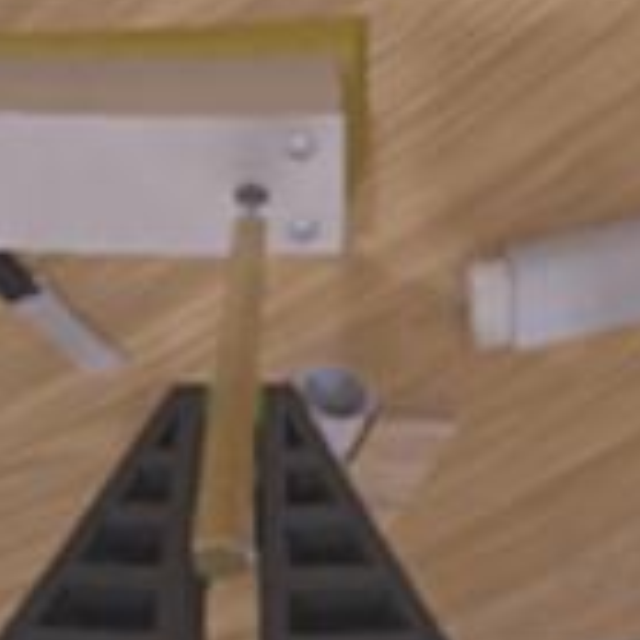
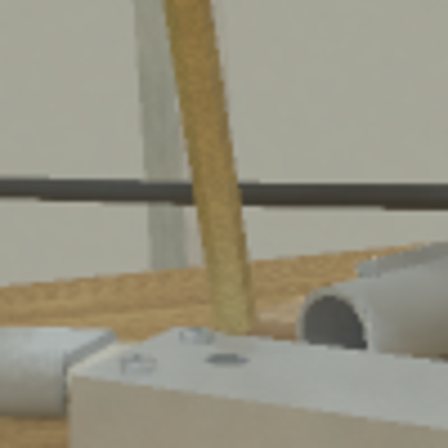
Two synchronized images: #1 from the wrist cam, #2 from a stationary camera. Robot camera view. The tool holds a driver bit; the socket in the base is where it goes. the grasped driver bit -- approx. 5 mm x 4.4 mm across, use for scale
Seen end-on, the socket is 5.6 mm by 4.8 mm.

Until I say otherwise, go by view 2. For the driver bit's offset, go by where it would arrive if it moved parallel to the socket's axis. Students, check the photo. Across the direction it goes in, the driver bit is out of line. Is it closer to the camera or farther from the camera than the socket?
Farther
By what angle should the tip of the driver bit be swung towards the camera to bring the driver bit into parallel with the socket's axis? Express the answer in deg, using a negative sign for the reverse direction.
20
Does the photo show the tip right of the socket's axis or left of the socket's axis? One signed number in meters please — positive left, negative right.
-0.0010
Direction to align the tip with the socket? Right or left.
Left
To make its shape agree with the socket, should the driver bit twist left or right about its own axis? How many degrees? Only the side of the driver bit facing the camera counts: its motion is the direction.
Unclear from this view: probably between 33° left and 5° right. A closer look or another angle would help.
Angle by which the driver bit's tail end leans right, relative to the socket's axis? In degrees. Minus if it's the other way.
-9
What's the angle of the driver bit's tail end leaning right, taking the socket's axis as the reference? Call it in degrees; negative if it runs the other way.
-9
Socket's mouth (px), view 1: (251, 196)
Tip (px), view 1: (250, 225)
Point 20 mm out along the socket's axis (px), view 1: (248, 302)
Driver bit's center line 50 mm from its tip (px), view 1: (233, 421)
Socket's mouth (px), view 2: (227, 360)
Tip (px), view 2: (236, 326)
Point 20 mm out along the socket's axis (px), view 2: (231, 189)
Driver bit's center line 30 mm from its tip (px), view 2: (201, 95)
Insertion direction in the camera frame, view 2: [-0.02, 0.97, 0.25]
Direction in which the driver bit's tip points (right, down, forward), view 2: [0.13, 0.82, 0.55]
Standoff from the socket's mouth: 0.0036 m
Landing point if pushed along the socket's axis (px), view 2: (236, 356)
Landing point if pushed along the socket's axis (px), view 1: (251, 207)
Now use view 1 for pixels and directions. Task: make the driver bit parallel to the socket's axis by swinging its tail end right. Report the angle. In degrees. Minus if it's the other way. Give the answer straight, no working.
1
